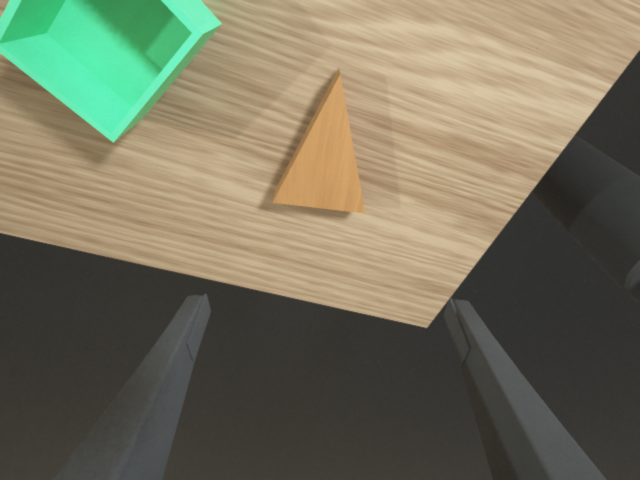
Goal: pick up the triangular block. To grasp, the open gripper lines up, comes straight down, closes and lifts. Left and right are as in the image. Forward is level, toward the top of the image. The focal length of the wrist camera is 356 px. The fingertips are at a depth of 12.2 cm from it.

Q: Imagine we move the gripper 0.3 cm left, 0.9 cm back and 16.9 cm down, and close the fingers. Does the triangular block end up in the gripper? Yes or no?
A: Yes

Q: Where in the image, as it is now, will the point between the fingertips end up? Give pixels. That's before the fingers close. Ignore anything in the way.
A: [320, 141]

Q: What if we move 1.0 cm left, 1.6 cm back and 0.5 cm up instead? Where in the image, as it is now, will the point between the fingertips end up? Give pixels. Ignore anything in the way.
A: [299, 346]

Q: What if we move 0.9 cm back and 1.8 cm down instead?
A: [326, 286]
